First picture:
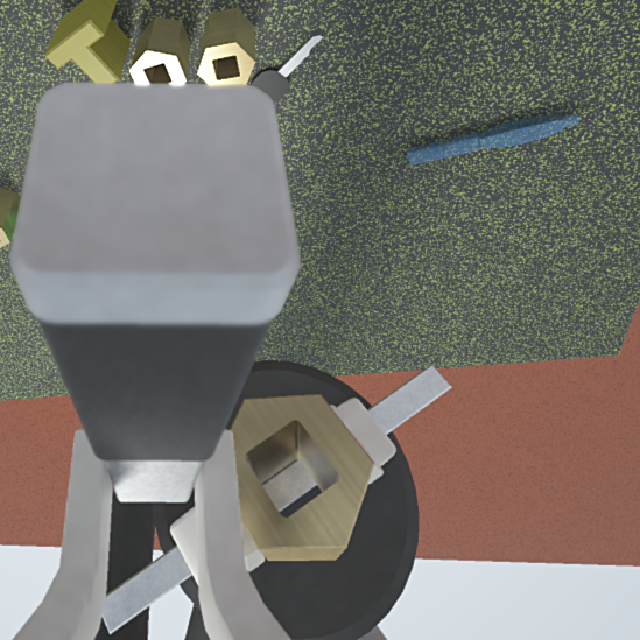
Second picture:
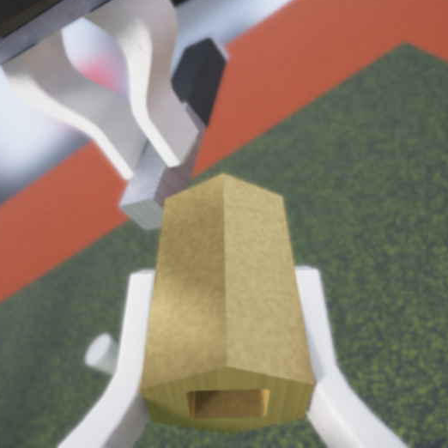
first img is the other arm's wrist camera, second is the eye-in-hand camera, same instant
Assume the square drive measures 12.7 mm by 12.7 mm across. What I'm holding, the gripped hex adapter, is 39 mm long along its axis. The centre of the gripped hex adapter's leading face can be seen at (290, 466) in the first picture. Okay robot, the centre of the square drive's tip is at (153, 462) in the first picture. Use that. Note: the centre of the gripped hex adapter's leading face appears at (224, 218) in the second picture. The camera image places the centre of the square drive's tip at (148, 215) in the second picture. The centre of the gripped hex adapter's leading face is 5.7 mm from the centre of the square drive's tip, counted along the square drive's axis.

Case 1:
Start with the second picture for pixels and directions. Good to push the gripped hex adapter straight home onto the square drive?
Not yet. Swing the gripped hex adapter's rear end 8.9° left and 9.1° away from the camera, pivoting on its leading end. Twist it 30.1° counterclockwise, as seen from its rear end. Shift the gripped hex adapter 19.2 mm left and 18.0 mm away from the camera. Then slide it straight on.
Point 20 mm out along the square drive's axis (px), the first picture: (153, 481)
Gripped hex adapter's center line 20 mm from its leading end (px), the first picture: (292, 484)
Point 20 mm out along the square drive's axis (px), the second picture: (123, 283)
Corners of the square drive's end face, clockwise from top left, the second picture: (117, 206), (151, 198), (179, 223), (145, 230)
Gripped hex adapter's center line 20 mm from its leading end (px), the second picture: (225, 296)
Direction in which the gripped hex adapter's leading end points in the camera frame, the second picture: [-0.02, -0.63, 0.78]
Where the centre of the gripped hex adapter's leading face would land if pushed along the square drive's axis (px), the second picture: (228, 199)
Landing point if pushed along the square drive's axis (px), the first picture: (297, 460)
